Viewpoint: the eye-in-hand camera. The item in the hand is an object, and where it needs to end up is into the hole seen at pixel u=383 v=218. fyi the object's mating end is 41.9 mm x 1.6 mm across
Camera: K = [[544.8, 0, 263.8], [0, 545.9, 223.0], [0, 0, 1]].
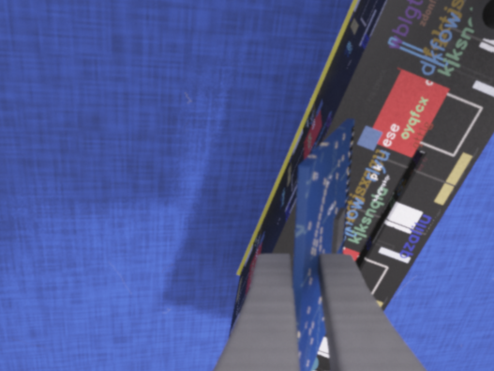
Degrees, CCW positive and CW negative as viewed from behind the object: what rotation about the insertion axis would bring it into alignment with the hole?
-21°
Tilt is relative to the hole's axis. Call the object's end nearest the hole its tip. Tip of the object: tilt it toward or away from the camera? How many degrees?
Toward, 11°
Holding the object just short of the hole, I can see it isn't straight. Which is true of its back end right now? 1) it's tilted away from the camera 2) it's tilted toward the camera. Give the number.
2
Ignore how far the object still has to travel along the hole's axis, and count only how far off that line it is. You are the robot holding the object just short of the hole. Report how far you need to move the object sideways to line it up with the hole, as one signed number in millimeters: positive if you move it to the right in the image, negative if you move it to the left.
+9 mm
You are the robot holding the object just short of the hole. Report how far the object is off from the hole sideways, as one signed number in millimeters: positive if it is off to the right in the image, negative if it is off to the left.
-9 mm
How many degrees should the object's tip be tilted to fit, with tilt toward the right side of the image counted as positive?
-11°
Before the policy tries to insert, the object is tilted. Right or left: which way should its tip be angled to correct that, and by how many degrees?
Left, 11 degrees
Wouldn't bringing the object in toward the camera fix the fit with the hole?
No
